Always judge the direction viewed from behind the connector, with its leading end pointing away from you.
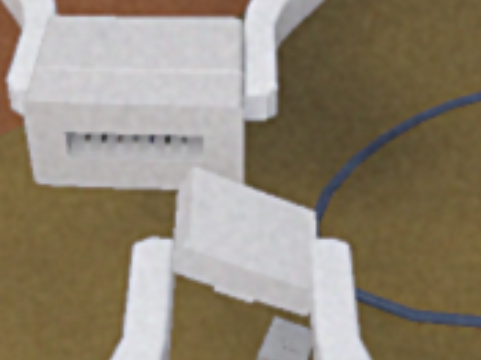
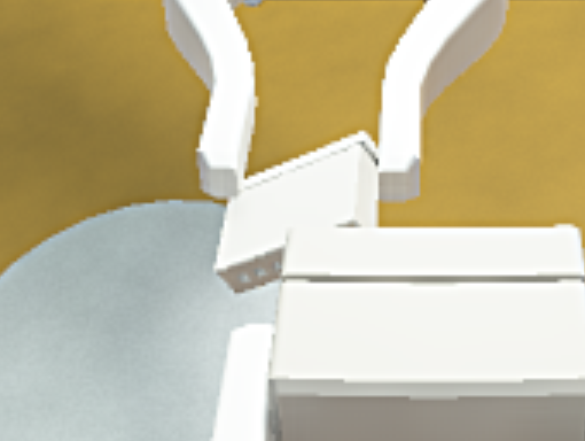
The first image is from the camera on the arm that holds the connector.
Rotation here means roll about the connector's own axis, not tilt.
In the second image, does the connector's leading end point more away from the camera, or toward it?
Toward
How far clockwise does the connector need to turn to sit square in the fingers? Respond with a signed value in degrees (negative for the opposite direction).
-29
